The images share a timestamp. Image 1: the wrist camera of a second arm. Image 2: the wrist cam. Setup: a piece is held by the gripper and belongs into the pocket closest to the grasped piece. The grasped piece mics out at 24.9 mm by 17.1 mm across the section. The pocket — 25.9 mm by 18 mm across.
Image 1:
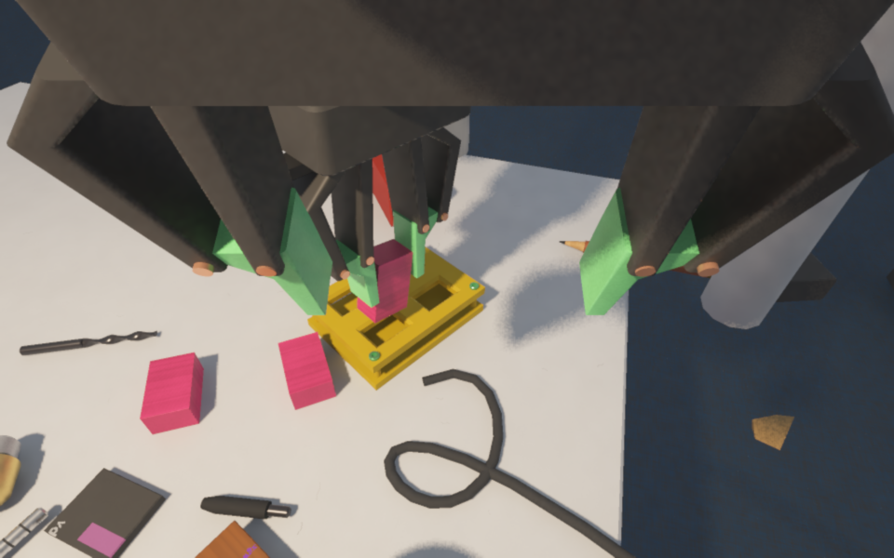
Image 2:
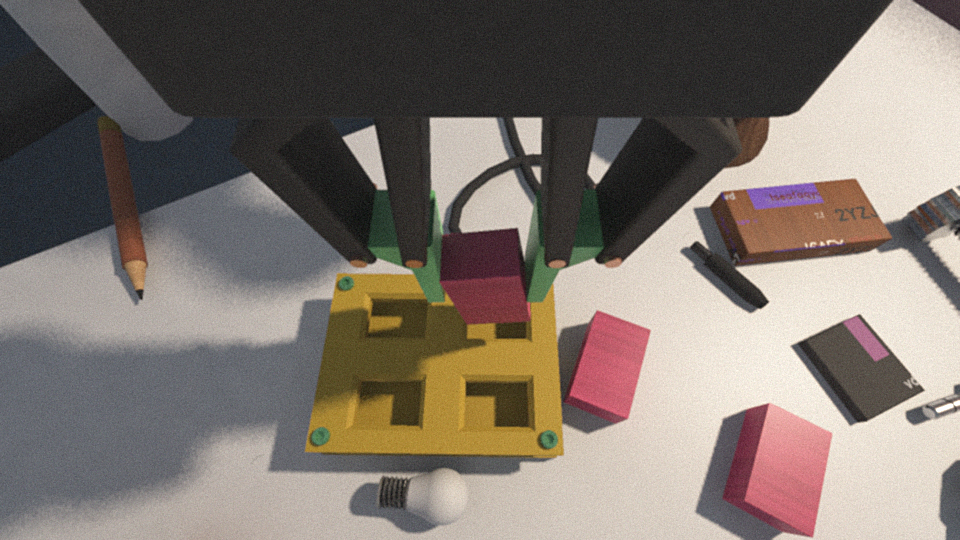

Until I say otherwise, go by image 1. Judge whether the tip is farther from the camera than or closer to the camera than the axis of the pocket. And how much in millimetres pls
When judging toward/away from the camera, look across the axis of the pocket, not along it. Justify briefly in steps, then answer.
Image 1: tip at x=382, y=307, pocket at x=384, y=326
Image 2: tip at x=498, y=302, pocket at x=496, y=317
Let g be the gap along the axis, d the offset away from image 1's camera, and s the offset to the right in image 1
s ≈ -0.1 mm
In image 1 it looks 11.2 mm out along the axis: 0.67 g + 0.75 d = 11.2
In image 2 it looks 5.8 mm out along the axis: 0.34 g - 0.81 d + 0.48 s = 5.8
Solving: g = 16.9 mm, d = -0.1 mm
Answer: 0.1 mm closer
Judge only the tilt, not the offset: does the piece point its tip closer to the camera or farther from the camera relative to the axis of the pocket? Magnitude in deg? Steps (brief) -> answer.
Tip at x=382, y=307
30 mm back along its center line: x=385, y=267
If it were straight, that would be at x=378, y=271
The difference has a component of 3.5 px farther from the camera
At about 1.16 px/mm, that's 3.5 / 1.16 = 3.0 mm
Its top leans asin(3.0 / 30) = 6° that way, so its tip points closer to the camera
Answer: 6° closer
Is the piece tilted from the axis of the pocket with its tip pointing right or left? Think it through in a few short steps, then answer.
Tip at x=382, y=307
30 mm back along its center line: x=385, y=267
If it were straight, that would be at x=378, y=271
The difference has a component of 7.6 px right
At about 1.77 px/mm, that's 7.6 / 1.77 = 4.3 mm
Its top leans asin(4.3 / 30) = 8° that way, so its tip points left
Answer: Left
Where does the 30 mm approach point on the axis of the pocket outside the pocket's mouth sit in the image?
x=380, y=292
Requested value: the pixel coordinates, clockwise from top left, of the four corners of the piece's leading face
x=357, y=308, x=388, y=293, x=406, y=307, x=375, y=323
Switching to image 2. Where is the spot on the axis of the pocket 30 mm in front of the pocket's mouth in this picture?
x=498, y=289
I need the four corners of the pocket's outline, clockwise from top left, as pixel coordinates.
x=467, y=297, x=526, y=298, x=527, y=337, x=466, y=337
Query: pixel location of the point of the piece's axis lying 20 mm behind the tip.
x=490, y=282
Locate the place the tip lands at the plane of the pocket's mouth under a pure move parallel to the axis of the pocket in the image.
x=497, y=317
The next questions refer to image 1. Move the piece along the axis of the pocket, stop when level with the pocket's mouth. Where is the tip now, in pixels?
x=384, y=326
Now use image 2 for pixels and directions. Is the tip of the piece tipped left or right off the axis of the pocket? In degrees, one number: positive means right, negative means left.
10
